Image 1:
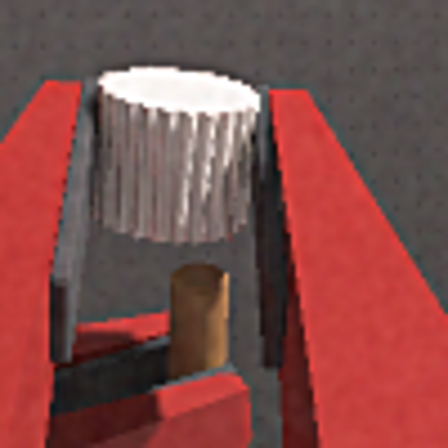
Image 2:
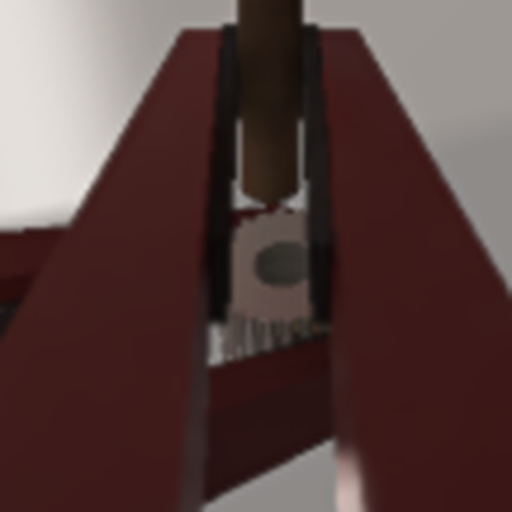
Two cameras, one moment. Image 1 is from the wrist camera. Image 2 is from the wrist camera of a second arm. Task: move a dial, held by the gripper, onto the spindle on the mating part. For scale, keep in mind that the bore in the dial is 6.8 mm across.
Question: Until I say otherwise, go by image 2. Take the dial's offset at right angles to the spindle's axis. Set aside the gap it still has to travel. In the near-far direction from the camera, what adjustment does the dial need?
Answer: Move it farther from the camera.

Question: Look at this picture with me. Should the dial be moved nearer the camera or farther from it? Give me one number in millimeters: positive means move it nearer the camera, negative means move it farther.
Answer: -3.5 mm

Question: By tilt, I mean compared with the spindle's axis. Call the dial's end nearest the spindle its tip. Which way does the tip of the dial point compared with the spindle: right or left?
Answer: Left

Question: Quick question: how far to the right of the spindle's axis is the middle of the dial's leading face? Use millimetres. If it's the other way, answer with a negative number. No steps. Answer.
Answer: 1.5

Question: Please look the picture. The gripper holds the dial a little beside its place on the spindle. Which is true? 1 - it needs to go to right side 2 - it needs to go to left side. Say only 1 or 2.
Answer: 2

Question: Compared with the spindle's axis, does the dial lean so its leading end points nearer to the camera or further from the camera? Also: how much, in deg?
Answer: Nearer, 8°

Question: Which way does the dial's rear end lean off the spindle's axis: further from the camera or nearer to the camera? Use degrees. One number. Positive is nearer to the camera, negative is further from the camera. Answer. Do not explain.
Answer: -8
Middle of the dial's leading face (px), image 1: (166, 215)
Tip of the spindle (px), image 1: (199, 274)
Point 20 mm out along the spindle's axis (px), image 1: (206, 107)
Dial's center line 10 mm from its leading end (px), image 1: (176, 126)
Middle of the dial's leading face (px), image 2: (284, 264)
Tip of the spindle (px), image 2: (270, 190)
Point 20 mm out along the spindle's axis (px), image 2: (270, 330)
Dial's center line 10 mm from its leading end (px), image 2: (293, 324)
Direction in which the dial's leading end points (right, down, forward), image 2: [-0.11, -0.83, -0.55]
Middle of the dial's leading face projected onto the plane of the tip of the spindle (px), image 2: (284, 210)
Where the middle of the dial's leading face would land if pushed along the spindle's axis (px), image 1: (164, 273)

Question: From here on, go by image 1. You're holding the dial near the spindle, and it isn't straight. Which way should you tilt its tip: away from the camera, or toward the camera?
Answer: away

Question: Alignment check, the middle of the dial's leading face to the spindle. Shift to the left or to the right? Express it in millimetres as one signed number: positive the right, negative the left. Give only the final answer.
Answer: 3.8

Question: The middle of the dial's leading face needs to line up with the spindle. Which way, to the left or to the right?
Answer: Right
